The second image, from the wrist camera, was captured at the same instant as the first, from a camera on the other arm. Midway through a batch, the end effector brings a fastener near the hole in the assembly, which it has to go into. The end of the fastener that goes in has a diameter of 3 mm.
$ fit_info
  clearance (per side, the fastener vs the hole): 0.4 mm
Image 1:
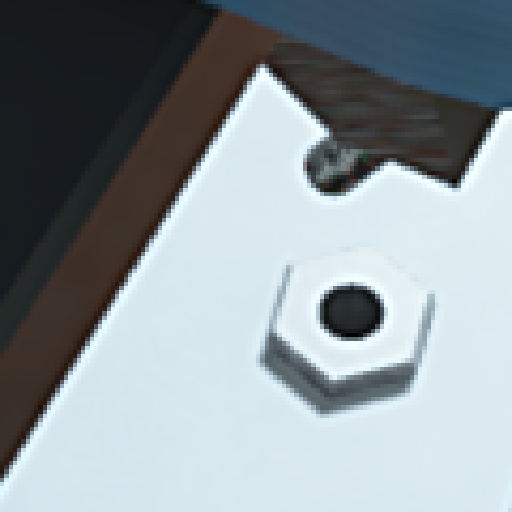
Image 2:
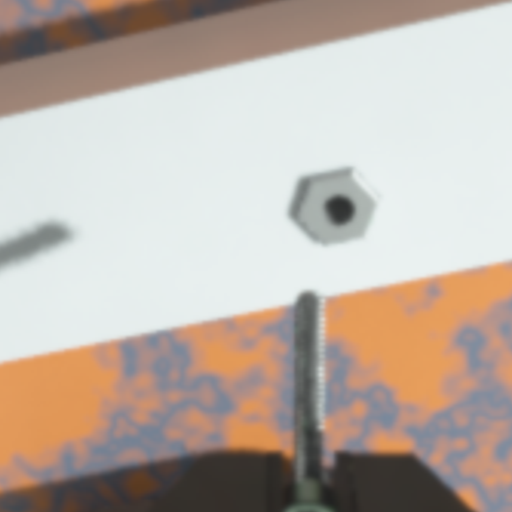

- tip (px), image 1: (329, 170)
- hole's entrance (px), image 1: (351, 312)
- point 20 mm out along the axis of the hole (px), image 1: (356, 105)
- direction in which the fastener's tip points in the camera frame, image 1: [-0.47, 0.29, 0.83]
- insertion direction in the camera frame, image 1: [-0.09, 0.53, 0.84]
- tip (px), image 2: (309, 298)
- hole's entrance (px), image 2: (338, 210)
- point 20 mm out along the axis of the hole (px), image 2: (347, 297)
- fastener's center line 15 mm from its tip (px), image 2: (308, 430)
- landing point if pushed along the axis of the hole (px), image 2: (305, 213)
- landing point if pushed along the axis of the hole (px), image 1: (326, 367)
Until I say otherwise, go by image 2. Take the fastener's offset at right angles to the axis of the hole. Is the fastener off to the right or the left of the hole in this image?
The left
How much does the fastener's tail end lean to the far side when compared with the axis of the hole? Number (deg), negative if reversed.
26
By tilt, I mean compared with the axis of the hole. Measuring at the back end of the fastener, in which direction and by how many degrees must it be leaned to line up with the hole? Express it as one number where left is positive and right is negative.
-4°
